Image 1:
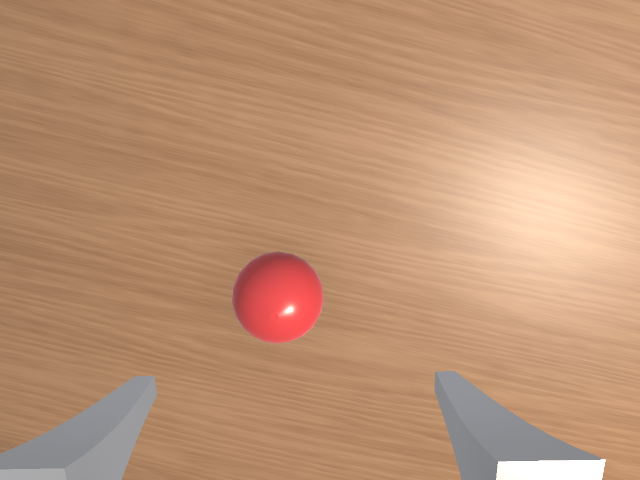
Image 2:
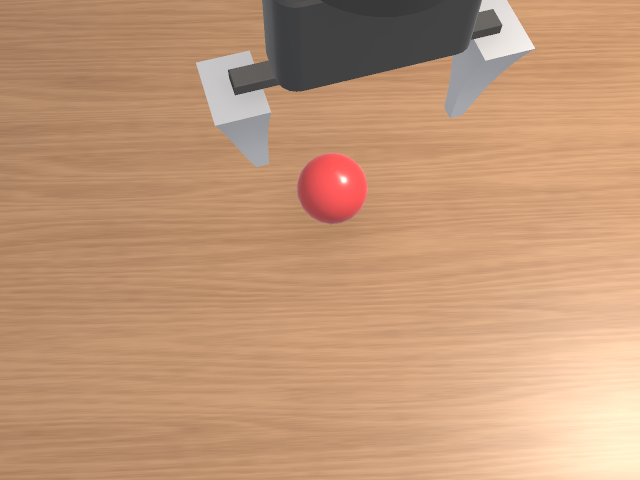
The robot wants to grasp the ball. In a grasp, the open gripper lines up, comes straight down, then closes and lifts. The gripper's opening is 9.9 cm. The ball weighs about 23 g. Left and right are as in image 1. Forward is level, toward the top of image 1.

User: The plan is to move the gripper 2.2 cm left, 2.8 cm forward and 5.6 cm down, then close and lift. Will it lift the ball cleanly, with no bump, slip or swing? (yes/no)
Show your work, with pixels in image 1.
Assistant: Open fingertips: [138, 258] and [360, 254]
Their height above the table: 2.4 cm
Way in: clear.
The fingers overlap it by 1.0 cm from their tips.
They only catch its edge, so the first finger pushes it aside.
Answer: no
